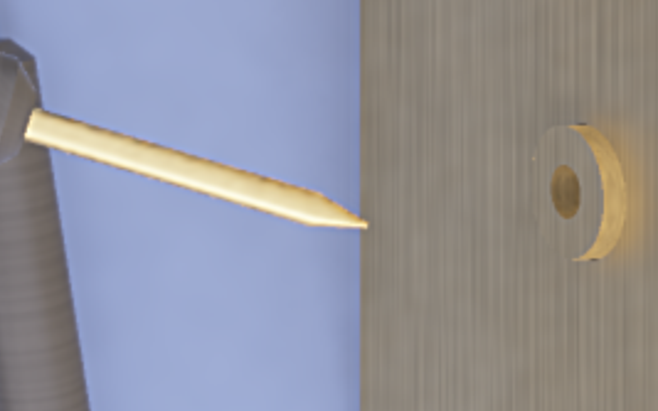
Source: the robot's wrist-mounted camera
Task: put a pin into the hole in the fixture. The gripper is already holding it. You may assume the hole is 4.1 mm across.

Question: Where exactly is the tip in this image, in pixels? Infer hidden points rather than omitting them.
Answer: [366, 225]
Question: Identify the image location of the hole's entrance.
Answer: [565, 191]
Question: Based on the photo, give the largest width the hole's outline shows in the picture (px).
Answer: 54
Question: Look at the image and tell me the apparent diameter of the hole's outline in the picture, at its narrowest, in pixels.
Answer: 29
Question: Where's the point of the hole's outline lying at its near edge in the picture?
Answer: [580, 191]
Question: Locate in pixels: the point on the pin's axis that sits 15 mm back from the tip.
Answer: [175, 167]
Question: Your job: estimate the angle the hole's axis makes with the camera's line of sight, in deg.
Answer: 61
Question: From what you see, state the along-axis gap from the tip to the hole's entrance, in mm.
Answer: 14.6
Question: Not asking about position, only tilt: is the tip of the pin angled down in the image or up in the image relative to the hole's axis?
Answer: Down
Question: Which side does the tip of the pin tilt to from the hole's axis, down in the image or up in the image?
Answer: Down
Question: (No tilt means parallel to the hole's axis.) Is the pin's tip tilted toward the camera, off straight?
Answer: Yes.
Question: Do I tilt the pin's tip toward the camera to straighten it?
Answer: No.
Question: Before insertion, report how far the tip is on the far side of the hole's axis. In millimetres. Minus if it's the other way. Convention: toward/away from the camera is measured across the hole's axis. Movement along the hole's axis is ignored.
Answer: 2.5
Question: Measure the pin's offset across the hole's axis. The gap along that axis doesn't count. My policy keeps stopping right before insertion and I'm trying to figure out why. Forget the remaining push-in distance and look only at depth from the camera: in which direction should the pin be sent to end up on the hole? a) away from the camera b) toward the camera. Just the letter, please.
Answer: b
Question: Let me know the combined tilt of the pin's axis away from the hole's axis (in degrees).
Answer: 19
